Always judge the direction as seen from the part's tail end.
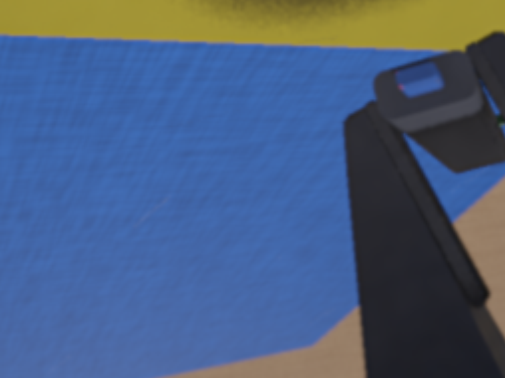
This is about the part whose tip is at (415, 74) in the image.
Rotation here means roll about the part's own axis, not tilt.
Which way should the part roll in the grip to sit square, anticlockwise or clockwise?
clockwise

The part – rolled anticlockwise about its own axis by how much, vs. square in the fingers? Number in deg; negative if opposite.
14
